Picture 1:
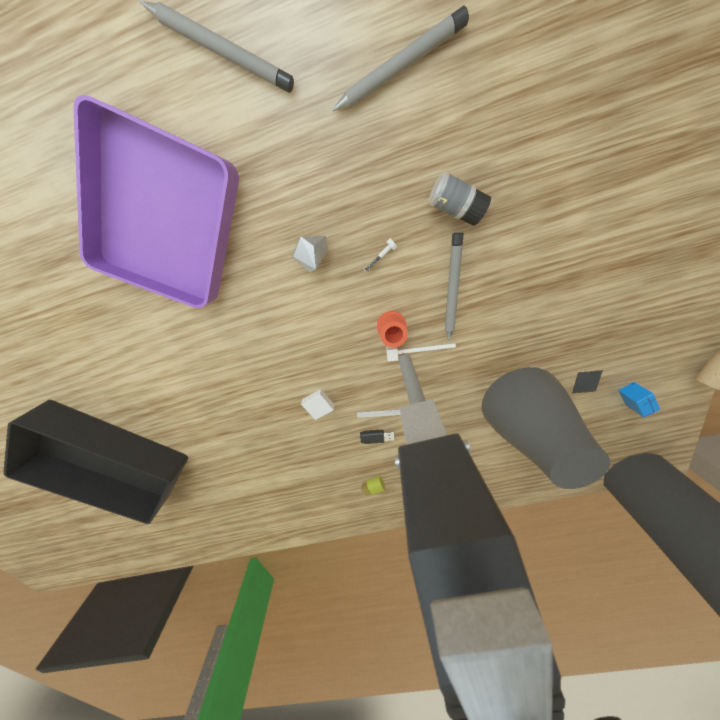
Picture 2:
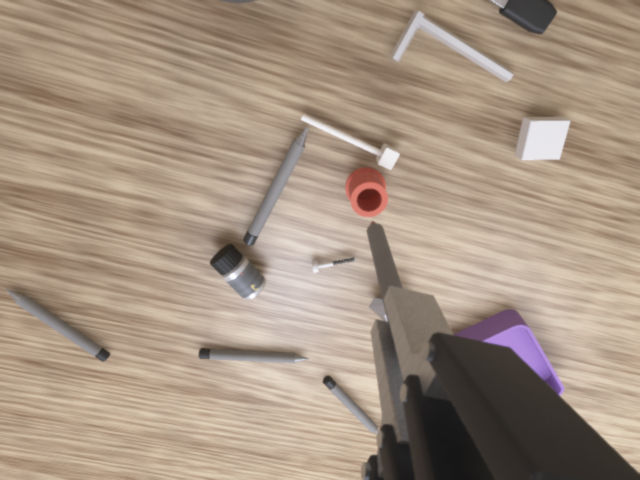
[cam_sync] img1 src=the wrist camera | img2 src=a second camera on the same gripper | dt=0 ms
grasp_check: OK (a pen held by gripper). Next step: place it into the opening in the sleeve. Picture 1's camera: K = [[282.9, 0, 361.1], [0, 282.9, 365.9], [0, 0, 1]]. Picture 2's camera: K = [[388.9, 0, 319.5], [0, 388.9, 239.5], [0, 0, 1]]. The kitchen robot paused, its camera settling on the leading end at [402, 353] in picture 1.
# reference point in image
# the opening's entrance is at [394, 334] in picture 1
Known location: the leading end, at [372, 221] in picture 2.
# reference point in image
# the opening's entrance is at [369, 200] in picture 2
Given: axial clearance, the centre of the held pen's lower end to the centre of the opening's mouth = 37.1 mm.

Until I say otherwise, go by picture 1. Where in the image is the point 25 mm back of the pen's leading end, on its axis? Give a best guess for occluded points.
[407, 368]
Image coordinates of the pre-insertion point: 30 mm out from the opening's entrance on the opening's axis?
[397, 348]
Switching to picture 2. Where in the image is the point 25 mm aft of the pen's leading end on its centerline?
[378, 242]
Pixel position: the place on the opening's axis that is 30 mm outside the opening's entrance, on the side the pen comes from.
[375, 219]
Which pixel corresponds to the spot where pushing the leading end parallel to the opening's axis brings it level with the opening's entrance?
[365, 197]
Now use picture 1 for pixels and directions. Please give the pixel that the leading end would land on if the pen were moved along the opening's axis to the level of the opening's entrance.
[397, 335]
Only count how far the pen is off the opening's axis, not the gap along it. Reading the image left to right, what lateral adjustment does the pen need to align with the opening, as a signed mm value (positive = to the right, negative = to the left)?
-2.9 mm
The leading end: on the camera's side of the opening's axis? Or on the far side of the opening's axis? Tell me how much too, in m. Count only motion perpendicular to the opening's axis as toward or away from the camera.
0.0015 m to the far side
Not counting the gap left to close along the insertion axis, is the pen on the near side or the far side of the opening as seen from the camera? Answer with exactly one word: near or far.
far
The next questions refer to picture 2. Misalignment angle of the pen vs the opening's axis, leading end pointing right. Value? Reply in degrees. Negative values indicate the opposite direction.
0
